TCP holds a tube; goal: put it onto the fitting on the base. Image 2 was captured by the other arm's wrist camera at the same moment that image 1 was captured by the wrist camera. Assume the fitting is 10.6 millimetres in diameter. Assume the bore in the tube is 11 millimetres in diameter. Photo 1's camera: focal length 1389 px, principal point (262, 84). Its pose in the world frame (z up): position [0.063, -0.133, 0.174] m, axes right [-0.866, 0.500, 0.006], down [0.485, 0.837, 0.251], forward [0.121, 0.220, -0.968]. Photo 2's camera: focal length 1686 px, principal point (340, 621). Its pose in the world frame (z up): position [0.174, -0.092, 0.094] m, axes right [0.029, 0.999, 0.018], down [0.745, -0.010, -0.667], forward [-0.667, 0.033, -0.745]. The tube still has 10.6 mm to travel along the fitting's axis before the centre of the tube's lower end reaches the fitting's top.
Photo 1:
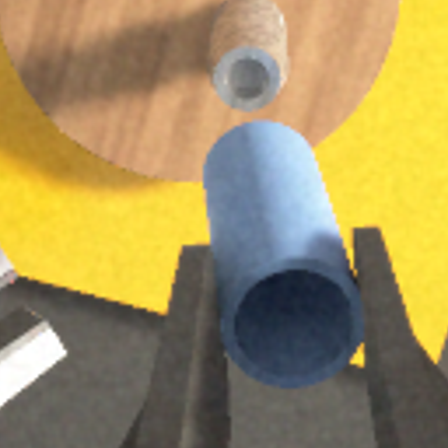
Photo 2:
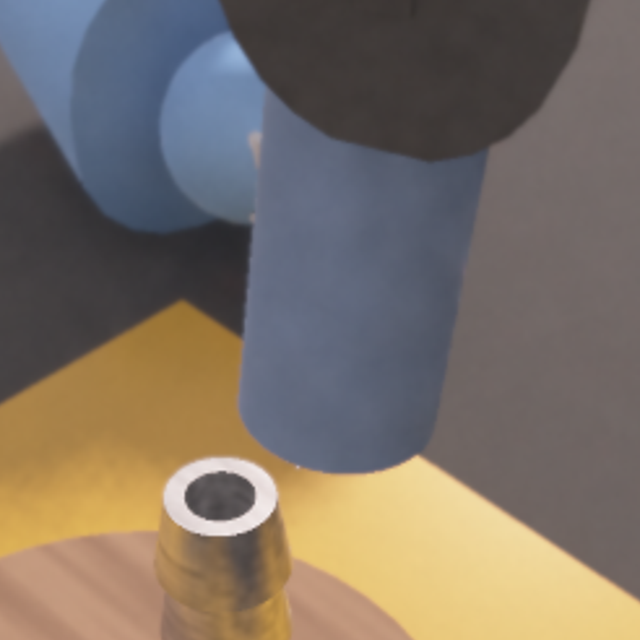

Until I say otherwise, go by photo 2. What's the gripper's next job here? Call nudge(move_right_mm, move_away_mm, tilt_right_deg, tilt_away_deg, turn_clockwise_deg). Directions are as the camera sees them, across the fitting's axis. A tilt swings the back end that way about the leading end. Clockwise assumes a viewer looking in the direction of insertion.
nudge(-8.3, 3.1, -5, -2, 0)
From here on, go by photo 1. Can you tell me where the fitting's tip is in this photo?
(247, 79)
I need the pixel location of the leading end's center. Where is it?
(259, 173)
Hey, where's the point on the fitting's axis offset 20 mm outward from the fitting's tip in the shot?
(246, 124)
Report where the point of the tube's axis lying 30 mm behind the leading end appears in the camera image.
(286, 289)
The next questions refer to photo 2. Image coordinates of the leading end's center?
(337, 412)
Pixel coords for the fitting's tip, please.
(220, 496)
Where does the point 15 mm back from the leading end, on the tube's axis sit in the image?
(364, 220)
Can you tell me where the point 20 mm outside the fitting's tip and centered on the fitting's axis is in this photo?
(209, 271)
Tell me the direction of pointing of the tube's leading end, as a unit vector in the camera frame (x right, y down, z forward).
[-0.11, 0.69, 0.71]
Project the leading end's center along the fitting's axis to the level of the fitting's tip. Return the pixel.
(334, 524)
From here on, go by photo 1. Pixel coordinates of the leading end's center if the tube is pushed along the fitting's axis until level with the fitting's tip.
(259, 146)
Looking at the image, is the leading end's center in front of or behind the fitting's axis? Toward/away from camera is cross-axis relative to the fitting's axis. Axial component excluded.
Behind
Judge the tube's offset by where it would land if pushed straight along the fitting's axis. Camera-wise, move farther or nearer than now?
Nearer
